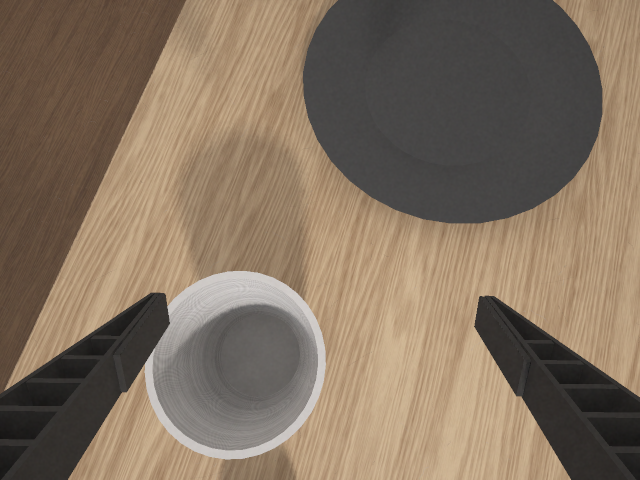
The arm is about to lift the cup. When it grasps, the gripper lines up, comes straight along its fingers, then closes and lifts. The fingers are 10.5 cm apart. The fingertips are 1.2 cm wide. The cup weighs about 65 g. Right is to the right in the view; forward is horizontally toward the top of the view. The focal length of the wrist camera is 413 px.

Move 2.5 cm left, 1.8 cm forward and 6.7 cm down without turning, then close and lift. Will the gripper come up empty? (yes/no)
yes

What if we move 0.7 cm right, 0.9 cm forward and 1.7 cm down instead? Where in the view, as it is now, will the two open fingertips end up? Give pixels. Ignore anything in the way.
[203, 287] and [475, 289]

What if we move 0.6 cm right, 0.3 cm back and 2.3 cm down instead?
[204, 320] and [471, 323]

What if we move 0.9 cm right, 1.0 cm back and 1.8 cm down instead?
[206, 337] and [484, 340]

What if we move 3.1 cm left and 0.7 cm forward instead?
[80, 288] and [384, 290]

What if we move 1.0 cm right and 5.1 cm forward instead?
[207, 169] and [491, 171]

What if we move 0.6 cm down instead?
[174, 309] and [469, 312]

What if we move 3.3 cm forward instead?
[176, 215] and [467, 217]
